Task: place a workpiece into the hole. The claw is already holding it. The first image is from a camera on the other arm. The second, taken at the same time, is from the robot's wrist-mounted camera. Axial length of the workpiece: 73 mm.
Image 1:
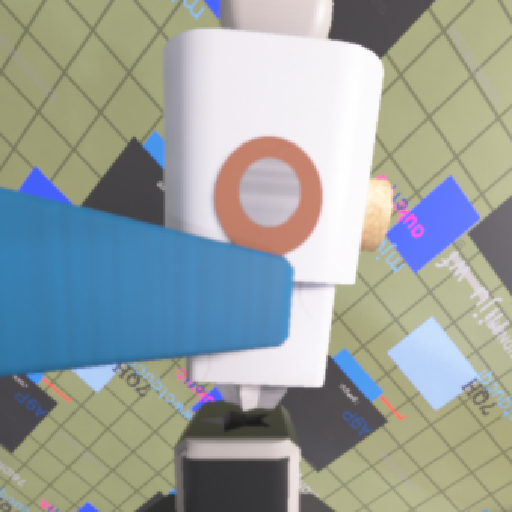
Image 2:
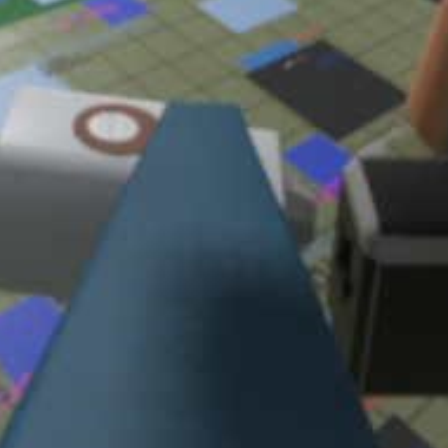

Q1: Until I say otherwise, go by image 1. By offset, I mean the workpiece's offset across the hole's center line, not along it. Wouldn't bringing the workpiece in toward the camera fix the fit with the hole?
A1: No
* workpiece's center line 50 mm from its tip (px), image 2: (33, 187)
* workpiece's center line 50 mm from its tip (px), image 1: (267, 125)
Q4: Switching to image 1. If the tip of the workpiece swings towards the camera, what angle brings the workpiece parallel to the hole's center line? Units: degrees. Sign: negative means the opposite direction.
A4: 6
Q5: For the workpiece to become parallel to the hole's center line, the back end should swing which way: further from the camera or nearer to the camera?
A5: further
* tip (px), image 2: (311, 221)
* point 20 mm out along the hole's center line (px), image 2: (233, 265)
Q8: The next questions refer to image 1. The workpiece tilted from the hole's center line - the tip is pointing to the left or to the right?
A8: left
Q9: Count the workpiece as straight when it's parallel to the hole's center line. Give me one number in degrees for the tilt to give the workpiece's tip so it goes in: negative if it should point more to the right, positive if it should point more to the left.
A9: -3°
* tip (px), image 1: (251, 402)
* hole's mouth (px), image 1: (239, 420)
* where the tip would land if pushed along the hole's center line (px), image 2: (346, 222)
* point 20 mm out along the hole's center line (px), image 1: (238, 334)
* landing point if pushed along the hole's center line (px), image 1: (251, 430)
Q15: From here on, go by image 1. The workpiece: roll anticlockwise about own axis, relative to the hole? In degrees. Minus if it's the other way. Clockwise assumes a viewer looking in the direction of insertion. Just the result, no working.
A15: 3
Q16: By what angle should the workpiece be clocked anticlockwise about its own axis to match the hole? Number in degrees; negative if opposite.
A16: -3
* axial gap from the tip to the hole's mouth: 6.2 mm
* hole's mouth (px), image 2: (345, 266)
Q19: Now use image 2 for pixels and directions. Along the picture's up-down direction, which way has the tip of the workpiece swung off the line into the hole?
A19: Downward
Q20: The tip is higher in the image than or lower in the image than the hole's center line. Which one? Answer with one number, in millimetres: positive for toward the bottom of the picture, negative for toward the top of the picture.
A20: -7.6
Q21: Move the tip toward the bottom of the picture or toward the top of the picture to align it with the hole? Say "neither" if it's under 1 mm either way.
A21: down
